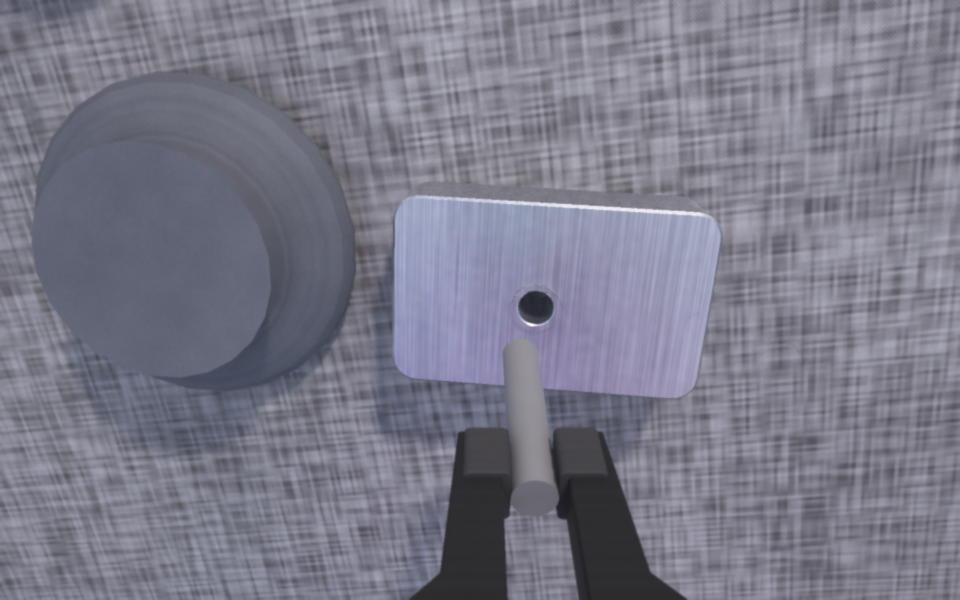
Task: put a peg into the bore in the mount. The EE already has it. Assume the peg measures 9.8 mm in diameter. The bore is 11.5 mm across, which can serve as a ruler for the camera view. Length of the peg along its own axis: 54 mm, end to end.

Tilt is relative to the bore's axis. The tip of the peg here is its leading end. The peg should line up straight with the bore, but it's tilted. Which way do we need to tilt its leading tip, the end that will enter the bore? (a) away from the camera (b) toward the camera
a
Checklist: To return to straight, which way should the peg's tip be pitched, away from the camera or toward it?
The tip should be pitched 9° away from the camera.
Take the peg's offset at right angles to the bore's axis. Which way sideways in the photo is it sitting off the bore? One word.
left
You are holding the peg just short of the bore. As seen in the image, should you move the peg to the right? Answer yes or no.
Yes
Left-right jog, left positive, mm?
-4.4 mm
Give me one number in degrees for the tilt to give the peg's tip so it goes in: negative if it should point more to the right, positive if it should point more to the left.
-4°
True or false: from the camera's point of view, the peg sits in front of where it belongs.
False
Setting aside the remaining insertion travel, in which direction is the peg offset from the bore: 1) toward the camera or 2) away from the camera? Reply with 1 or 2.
2
